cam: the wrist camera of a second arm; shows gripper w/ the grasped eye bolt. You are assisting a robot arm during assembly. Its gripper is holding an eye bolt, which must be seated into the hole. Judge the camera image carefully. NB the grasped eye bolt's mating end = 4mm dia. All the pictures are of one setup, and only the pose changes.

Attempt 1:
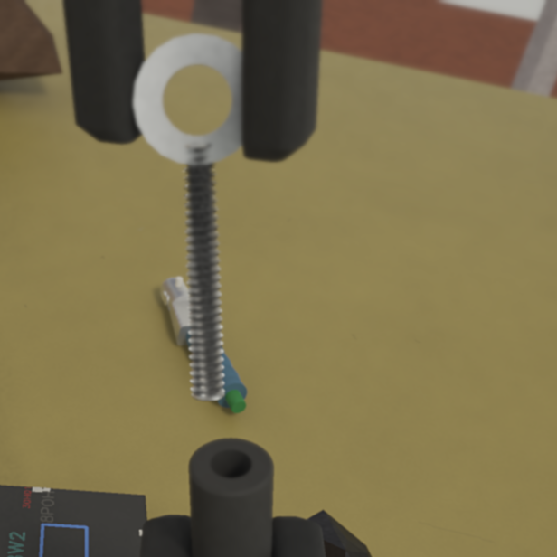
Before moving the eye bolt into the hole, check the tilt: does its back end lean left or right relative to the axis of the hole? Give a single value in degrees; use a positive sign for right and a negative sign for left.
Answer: -1
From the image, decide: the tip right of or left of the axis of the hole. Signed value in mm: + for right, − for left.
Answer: -2.6
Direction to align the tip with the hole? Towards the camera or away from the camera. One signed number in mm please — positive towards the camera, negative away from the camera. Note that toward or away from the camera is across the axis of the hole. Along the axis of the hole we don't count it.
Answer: 4.8
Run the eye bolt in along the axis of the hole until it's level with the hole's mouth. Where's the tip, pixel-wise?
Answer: x=208, y=436

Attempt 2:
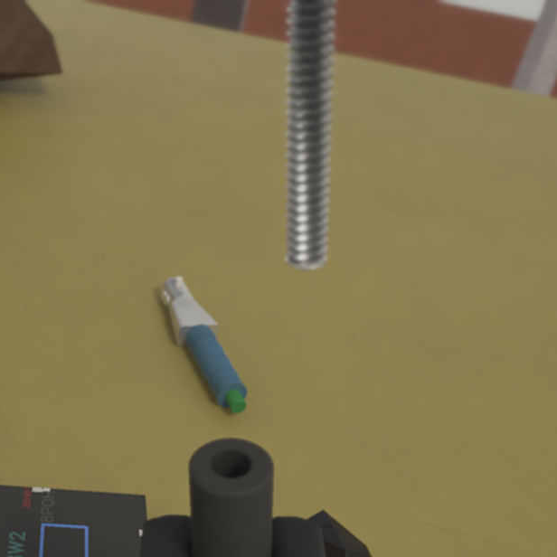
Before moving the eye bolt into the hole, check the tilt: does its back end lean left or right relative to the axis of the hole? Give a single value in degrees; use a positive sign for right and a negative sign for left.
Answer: -1
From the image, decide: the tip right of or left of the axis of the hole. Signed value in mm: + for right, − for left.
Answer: 7.4
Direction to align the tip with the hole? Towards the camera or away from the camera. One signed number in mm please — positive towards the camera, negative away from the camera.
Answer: -2.4
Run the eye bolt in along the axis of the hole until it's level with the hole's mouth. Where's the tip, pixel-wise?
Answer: x=295, y=480

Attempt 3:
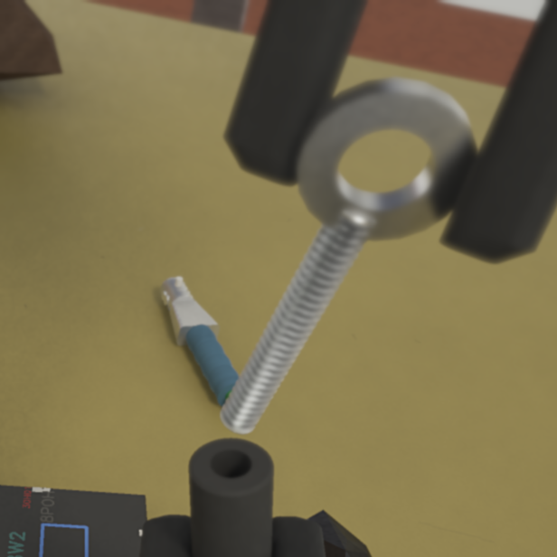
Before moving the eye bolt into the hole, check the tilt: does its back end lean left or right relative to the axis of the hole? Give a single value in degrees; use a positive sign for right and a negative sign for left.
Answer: 20
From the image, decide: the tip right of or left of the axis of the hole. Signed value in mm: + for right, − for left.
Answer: 0.7
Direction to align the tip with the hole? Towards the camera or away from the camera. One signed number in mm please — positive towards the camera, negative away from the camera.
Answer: -4.9
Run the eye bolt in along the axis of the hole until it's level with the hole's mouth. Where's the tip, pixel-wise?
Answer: x=236, y=493

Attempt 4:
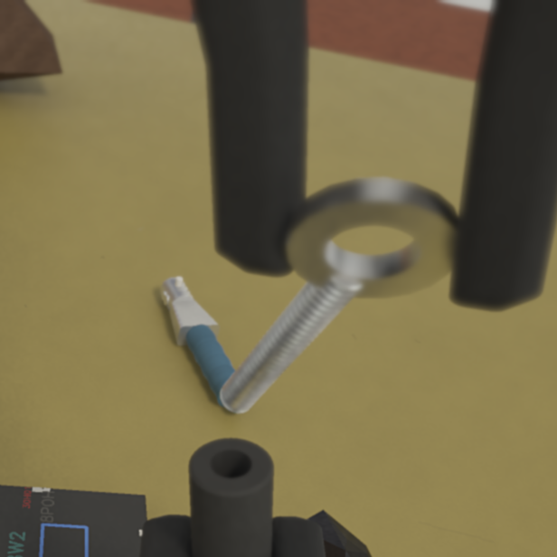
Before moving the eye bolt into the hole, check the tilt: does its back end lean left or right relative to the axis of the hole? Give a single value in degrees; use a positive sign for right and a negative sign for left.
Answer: 19
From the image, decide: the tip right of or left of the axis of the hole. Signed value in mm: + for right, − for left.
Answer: 0.5
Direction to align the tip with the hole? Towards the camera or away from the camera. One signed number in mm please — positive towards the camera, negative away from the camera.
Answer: 2.8
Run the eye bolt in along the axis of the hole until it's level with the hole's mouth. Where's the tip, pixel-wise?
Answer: x=235, y=447

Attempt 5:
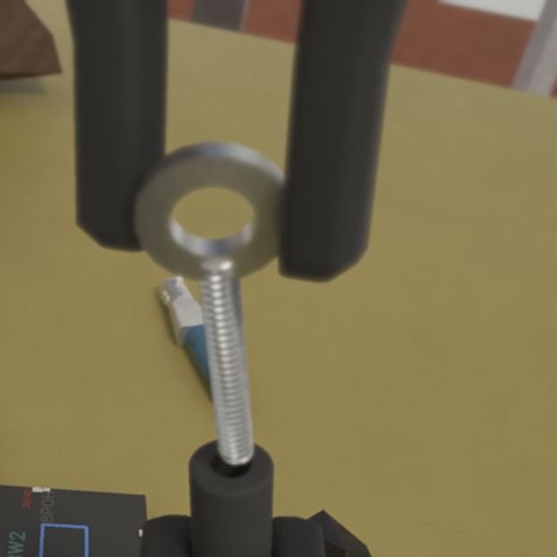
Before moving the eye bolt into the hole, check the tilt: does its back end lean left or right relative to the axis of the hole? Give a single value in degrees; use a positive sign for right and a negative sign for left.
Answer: -3
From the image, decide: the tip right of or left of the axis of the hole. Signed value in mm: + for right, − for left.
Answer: 0.6
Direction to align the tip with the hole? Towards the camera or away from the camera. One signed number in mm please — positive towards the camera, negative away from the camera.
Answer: -1.0
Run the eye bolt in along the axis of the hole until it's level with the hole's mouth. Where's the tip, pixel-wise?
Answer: x=236, y=469

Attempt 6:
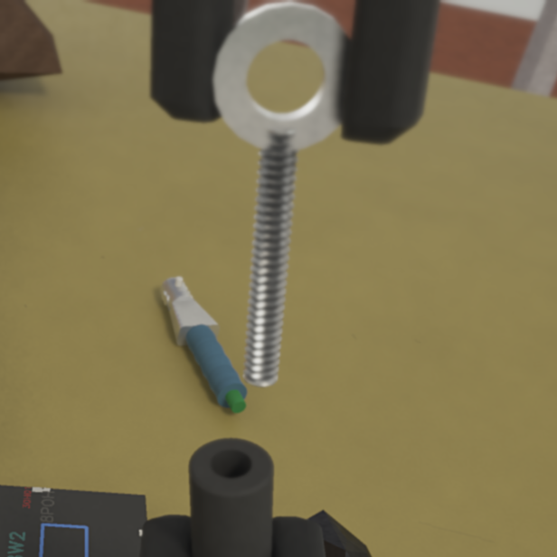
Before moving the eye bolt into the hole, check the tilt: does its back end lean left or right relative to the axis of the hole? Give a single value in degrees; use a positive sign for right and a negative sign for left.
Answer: 3
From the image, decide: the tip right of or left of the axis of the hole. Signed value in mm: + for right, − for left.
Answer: 3.3
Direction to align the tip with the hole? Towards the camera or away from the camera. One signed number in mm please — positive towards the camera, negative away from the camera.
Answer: 3.8
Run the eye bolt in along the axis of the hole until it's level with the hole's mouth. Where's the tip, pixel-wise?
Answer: x=259, y=442

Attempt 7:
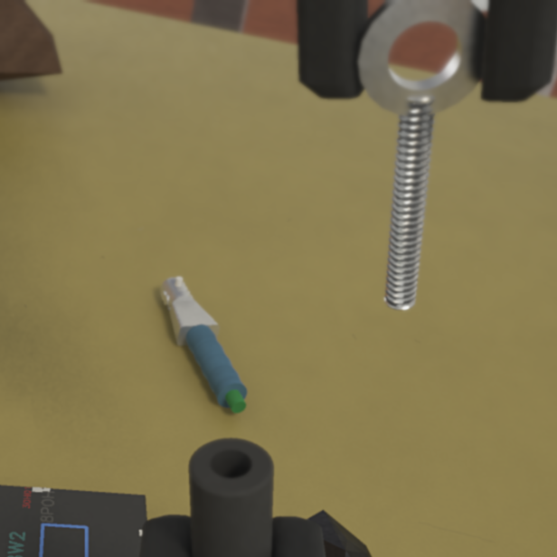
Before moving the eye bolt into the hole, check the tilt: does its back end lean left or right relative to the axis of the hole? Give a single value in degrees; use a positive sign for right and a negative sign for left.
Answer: -2
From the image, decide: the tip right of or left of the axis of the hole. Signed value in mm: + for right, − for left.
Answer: 19.0
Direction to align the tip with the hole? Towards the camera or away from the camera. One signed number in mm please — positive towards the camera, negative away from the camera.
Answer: 24.9
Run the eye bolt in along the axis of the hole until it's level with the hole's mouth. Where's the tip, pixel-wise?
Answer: x=393, y=351

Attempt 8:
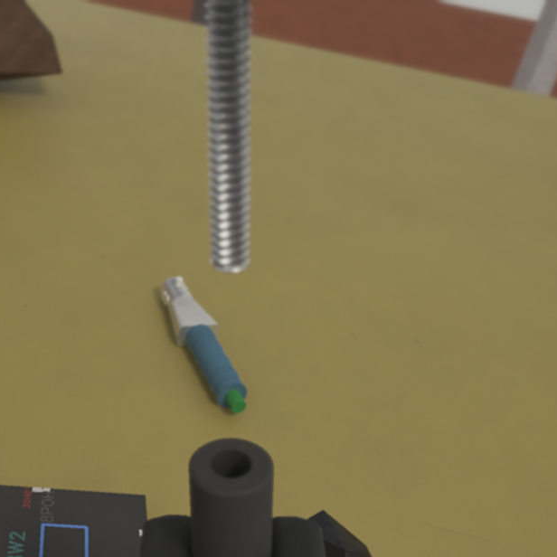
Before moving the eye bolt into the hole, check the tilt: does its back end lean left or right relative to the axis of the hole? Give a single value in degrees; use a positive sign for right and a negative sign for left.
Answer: 0
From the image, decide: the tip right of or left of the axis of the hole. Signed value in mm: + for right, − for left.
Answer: 0.0
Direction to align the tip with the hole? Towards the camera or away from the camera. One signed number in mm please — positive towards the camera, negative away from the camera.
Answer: 0.0
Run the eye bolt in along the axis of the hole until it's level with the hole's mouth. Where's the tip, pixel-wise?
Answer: x=231, y=463
